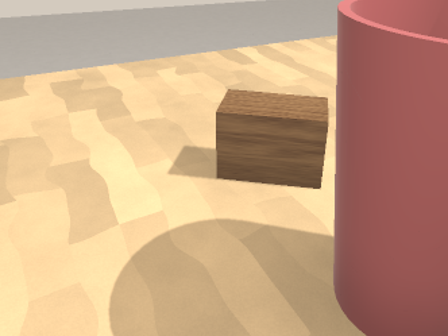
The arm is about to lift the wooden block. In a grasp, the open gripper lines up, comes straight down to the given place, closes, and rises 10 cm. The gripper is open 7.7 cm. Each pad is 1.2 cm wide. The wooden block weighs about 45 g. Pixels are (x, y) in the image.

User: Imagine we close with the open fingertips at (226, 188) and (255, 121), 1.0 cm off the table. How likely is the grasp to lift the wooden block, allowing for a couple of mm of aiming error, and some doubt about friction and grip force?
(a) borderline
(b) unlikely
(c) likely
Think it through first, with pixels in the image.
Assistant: Way in: clear.
The fingers overlap it by 3.1 cm from their tips.
Width at the pads: 3.1 cm
Once gripped, the pads press on it head-on.
Weight: about 45 g
Center of mass: (272, 137), 1.7 cm horizontally from the middle of where it's gripped
The pads can hold that.
Answer: c
